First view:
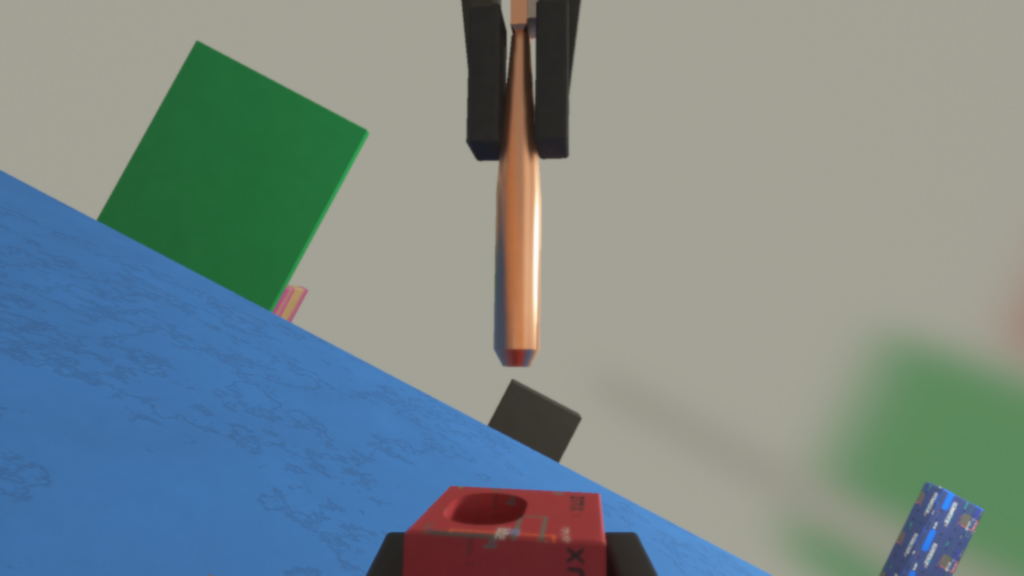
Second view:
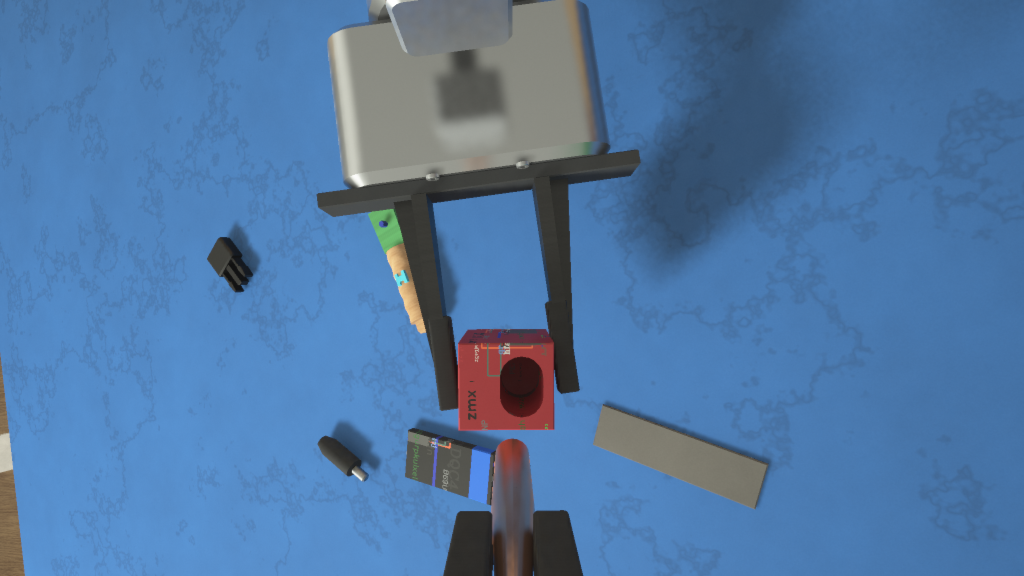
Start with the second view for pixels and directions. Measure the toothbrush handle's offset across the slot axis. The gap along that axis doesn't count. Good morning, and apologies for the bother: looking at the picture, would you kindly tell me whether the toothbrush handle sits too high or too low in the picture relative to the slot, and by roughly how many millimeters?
Too low, by 17 mm

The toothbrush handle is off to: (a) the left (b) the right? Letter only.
a

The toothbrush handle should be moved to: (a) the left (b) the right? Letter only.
b
